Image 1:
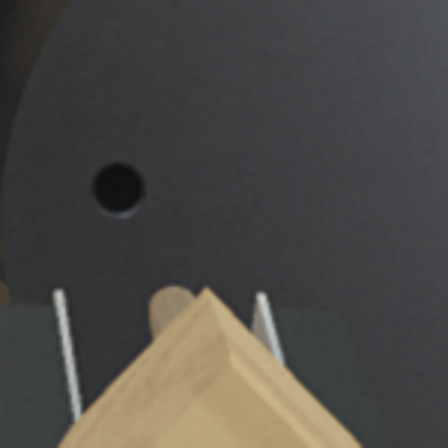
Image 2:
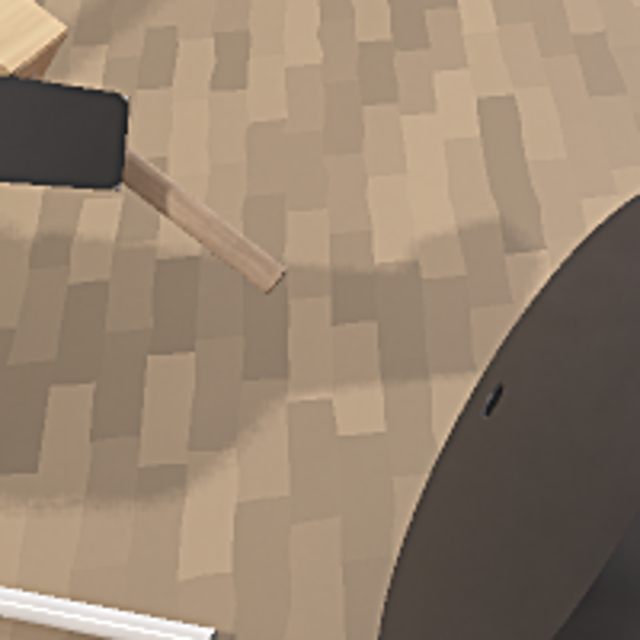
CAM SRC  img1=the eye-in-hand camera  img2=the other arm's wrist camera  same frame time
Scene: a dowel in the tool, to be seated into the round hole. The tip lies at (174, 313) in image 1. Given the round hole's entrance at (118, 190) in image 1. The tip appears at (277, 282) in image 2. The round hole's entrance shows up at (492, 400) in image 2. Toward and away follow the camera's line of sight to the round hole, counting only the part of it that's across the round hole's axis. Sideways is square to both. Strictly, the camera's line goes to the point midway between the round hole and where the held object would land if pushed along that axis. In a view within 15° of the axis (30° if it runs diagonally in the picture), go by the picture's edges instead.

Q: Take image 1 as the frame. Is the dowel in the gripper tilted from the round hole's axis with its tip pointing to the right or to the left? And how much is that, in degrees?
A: right, 2°

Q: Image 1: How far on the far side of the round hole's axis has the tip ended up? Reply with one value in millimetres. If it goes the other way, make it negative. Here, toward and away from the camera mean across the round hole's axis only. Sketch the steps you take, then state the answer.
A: Image 1: tip at (174, 313), round hole at (118, 190)
Image 2: tip at (277, 282), round hole at (492, 400)
Let g be the gap along the axis, d the offset away from image 1's camera, and s the offset to the right in image 1
s ≈ 0.4 mm
In image 1 it looks 12.2 mm out along the axis: 0.3 g + 0.95 d = 12.2
In image 2 it looks 37.1 mm out along the axis: 0.96 g - 0.12 d - 0.25 s = 37.1
Solving: g = 38.8 mm, d = 0.6 mm
Answer: 0.6

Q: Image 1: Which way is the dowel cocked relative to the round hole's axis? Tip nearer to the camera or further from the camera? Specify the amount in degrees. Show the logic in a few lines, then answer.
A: If it were straight, the dowel would be seen about 21° from end-on
It's seen about 11° from end-on
Its tail end leans 21 - 11 = 10° nearer to the camera, so its tip points further from the camera
Answer: further, 10°
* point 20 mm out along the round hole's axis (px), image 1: (142, 246)
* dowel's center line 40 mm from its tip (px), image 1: (203, 418)
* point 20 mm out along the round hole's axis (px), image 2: (384, 339)
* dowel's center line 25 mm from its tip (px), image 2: (144, 179)
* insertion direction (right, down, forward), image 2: [0.84, 0.49, 0.24]
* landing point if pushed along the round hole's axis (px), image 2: (492, 402)
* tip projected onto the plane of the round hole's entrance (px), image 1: (123, 192)

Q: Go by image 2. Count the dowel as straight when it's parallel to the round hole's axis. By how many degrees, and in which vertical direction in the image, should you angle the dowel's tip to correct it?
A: 9° up

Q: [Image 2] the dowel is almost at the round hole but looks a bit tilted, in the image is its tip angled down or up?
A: its tip is angled down.
